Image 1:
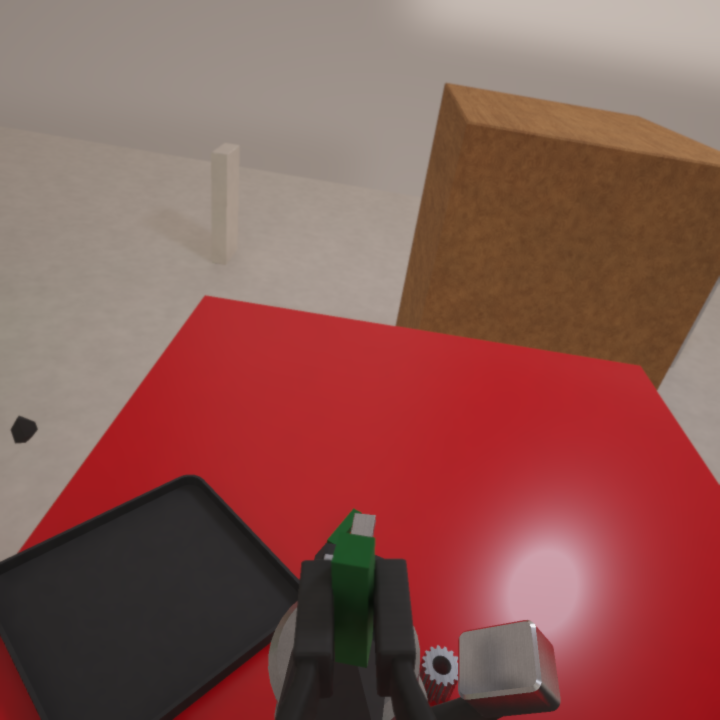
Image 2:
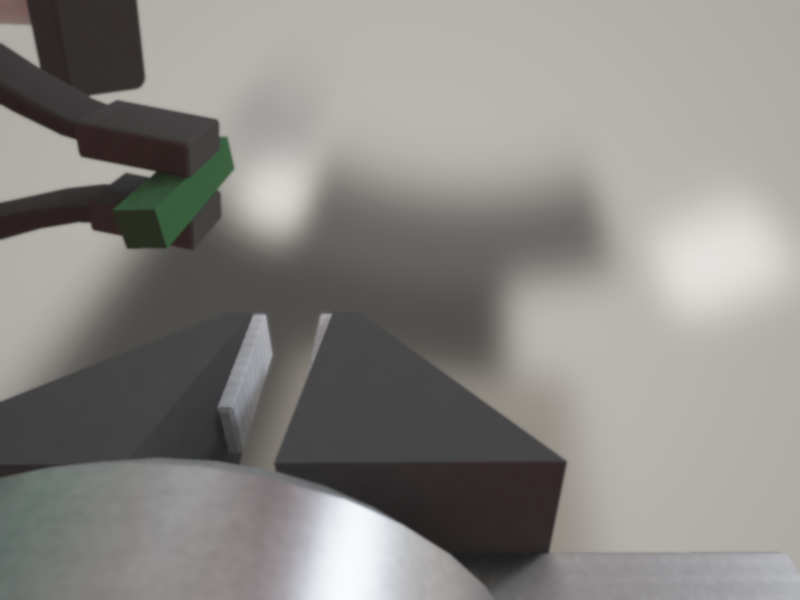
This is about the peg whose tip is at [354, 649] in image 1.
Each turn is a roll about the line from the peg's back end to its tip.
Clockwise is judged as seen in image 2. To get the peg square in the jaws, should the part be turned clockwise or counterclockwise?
Clockwise

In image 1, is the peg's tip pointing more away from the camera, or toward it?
Away
